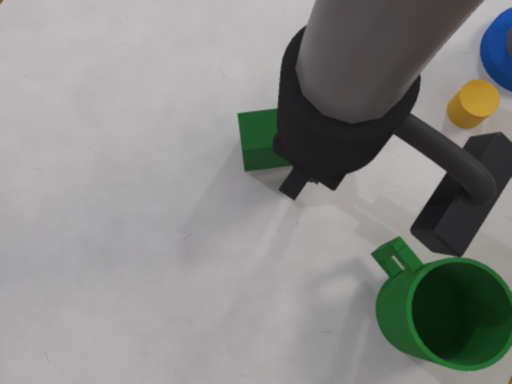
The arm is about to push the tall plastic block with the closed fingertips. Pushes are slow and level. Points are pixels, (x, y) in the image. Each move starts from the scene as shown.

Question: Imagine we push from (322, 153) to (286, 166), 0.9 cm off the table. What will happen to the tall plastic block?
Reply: It slides, and turns clockwise by about 40° (seen from above).

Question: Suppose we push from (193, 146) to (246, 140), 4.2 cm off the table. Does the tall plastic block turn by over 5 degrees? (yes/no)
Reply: no

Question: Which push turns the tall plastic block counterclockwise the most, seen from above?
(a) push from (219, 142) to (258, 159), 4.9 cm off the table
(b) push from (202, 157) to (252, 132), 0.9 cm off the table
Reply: (a)
